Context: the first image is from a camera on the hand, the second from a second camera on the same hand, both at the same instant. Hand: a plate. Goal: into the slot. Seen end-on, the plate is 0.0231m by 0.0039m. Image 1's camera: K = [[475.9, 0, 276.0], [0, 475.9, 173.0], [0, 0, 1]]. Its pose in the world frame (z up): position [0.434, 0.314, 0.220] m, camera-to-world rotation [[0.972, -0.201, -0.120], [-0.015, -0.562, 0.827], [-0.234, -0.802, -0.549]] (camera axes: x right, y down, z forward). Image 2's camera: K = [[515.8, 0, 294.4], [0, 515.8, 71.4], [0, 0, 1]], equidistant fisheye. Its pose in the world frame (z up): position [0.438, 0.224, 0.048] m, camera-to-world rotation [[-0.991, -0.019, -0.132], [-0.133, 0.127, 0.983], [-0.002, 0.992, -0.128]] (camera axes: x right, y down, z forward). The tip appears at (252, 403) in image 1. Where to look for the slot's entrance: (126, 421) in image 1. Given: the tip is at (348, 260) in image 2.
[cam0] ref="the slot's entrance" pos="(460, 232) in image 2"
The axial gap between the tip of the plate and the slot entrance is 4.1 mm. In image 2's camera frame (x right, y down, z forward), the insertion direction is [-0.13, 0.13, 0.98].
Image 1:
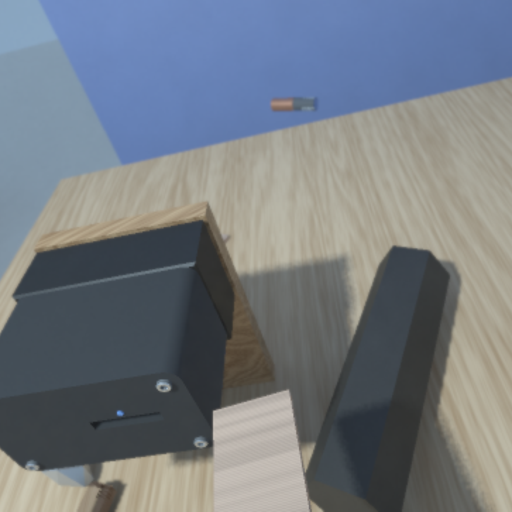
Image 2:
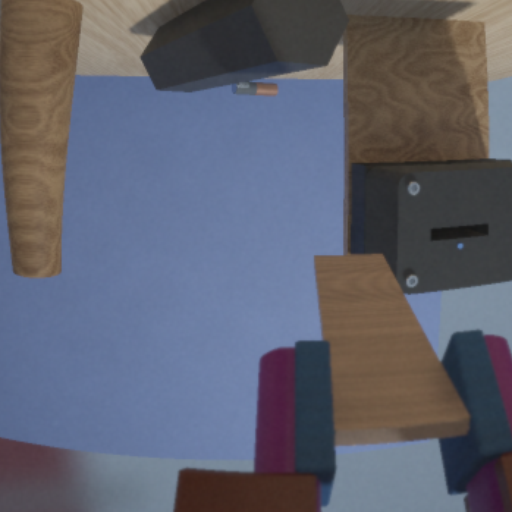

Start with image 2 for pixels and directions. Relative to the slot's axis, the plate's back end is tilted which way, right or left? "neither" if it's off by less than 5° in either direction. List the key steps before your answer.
Tip at (348, 260)
50 mm back along its center line: (368, 323)
If it were straight, that would be at (395, 304)
The difference has a component of 25.9 px left
At about 3.91 px/mm, that's 25.9 / 3.91 = 6.6 mm
Its back end leans asin(6.6 / 50) = 8° that way, so its tip points right
So: left
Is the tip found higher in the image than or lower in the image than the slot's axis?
lower
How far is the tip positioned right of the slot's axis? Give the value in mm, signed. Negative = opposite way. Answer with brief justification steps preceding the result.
Tip at (348, 260), slot at (460, 232)
Gap along the axis ≈ 4.1 mm
Pushed straight in, it lands at (345, 257)
Its miss has a component of 115.2 px left
Scale that way ≈ 2.65 px/mm
Offset = 115.2 / 2.65 = 43.5 mm
So: -43.5
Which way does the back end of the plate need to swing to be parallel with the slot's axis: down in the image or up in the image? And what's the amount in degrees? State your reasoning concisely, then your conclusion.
Tip at (348, 260)
50 mm back along its center line: (368, 323)
If it were straight, that would be at (395, 304)
The difference has a component of 17.3 px down in the image
At about 3.71 px/mm, that's 17.3 / 3.71 = 4.7 mm
Its back end leans asin(4.7 / 50) = 5° that way, so its tip points up in the image
So: 5° up
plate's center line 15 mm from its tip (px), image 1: (257, 453)
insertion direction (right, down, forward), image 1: [-0.01, -0.56, 0.83]
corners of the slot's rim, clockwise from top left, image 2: (430, 228), (488, 223), (488, 235), (430, 241)
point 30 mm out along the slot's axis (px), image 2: (500, 247)
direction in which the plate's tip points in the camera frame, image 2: [0.00, 0.03, 1.00]
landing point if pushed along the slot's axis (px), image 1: (253, 390)
